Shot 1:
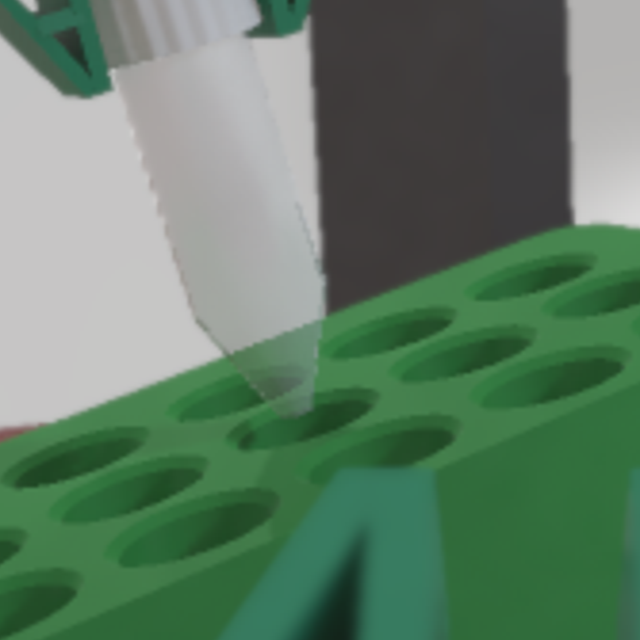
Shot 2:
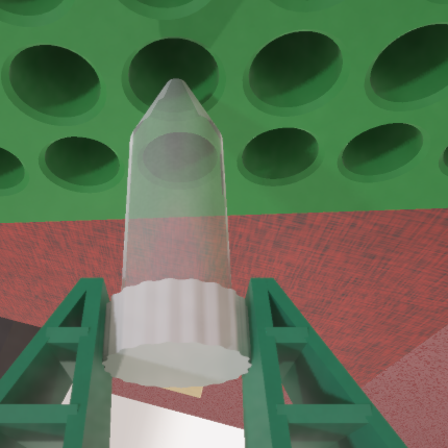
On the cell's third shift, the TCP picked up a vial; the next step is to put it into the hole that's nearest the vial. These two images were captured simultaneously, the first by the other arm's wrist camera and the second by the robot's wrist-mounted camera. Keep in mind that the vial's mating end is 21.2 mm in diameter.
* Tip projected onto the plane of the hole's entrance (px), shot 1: [298, 419]
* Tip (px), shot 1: [295, 412]
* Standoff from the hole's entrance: 1.2 mm
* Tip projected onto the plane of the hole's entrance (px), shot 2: [176, 83]
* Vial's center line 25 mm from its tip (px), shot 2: [176, 166]
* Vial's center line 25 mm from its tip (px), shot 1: [248, 264]
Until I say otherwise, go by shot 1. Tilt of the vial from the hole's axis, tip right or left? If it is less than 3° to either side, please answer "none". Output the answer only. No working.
none
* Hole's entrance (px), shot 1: [302, 418]
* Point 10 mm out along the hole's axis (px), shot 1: [283, 360]
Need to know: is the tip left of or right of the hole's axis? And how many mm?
0.7 mm left
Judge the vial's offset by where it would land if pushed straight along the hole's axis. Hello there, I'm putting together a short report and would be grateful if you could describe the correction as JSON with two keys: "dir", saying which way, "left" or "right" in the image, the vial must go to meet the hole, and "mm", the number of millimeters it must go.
{"dir": "right", "mm": 0.7}
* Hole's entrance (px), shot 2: [173, 82]
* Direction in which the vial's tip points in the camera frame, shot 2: [0.00, -0.88, 0.48]
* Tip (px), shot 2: [176, 87]
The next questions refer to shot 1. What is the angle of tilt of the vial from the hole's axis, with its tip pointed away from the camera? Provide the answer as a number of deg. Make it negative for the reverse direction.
0
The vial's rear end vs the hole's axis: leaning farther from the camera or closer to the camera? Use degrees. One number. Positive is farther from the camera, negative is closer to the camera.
0
